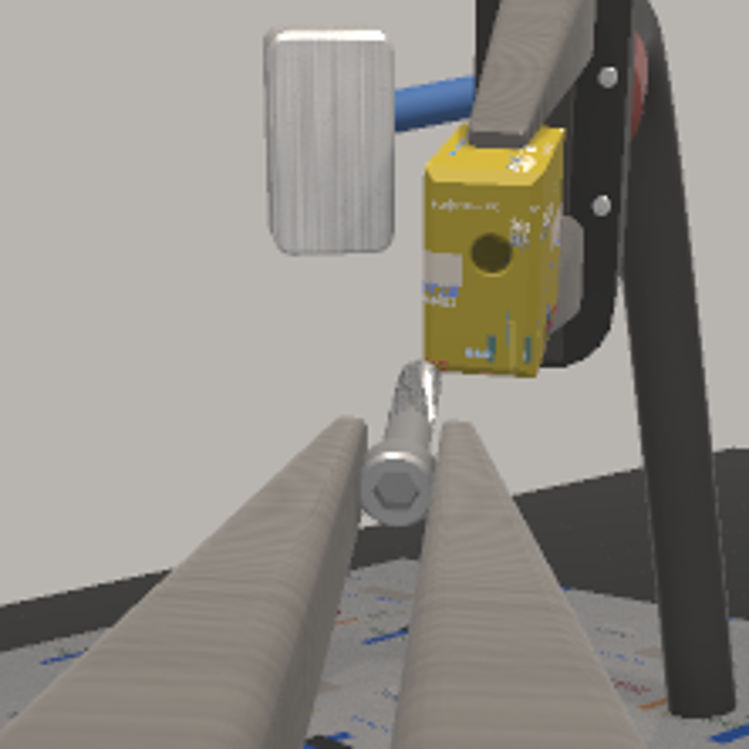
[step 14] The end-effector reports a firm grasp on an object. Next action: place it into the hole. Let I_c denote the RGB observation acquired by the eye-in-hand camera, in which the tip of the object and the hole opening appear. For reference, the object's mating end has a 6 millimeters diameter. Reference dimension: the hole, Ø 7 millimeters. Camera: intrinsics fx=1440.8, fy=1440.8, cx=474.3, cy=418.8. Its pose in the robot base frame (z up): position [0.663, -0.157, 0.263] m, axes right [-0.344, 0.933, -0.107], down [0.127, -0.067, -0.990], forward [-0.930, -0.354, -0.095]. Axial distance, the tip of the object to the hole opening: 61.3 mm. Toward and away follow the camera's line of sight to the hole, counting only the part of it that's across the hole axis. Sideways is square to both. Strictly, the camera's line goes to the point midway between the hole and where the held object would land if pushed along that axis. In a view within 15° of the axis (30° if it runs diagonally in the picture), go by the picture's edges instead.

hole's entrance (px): (491, 255)
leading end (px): (420, 379)
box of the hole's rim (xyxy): [471, 235, 511, 274]
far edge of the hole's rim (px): (482, 272)
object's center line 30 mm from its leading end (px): (401, 466)
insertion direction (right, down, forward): [0.14, -0.35, 0.93]
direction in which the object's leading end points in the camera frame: [0.04, -0.36, 0.93]
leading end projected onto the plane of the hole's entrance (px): (479, 265)
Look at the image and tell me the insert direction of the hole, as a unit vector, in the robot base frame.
[-0.95, -0.18, 0.25]
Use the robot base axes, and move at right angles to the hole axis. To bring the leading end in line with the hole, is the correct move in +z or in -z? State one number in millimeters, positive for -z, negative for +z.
-1.5
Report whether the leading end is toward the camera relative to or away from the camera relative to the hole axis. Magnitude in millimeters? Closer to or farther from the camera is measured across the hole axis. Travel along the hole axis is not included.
away, 2.5 mm
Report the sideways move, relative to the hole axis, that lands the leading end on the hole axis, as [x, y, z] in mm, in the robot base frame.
[0.0, 2.3, 1.5]
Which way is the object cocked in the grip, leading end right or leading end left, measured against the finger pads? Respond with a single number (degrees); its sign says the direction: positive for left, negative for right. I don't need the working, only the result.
0
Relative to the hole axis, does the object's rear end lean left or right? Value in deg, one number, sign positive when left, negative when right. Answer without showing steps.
-5
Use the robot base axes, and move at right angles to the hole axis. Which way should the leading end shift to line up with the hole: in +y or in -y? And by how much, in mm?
+y, 2.3 mm
